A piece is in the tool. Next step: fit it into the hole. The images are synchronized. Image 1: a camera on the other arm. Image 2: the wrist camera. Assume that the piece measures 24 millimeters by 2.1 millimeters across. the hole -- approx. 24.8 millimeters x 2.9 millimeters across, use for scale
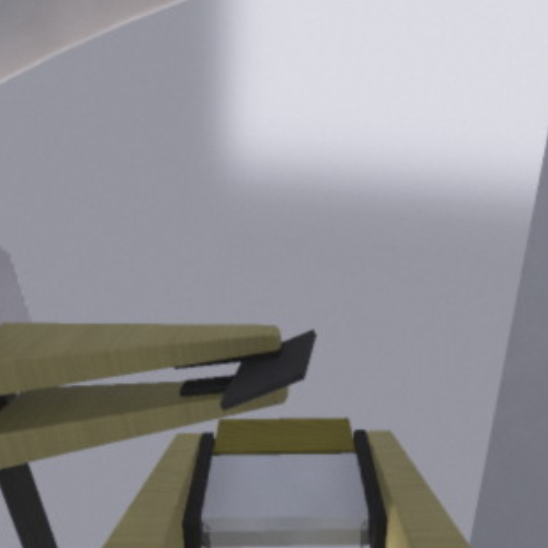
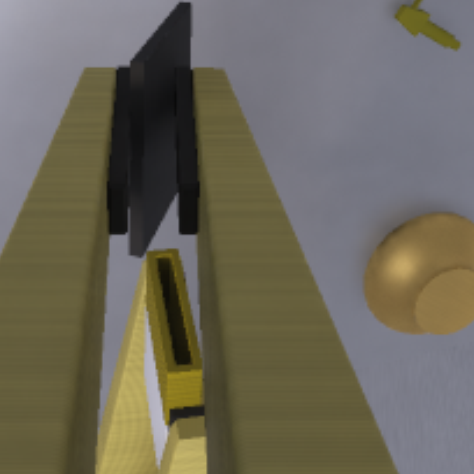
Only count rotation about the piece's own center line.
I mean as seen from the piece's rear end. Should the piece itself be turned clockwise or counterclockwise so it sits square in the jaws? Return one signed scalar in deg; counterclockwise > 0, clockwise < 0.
+18
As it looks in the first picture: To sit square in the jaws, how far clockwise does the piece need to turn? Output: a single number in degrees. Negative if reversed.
+18
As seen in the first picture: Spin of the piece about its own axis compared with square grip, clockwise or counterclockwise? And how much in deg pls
Counterclockwise, 18 deg
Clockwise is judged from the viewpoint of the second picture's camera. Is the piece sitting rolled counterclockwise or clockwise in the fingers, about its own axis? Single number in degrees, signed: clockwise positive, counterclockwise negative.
+18
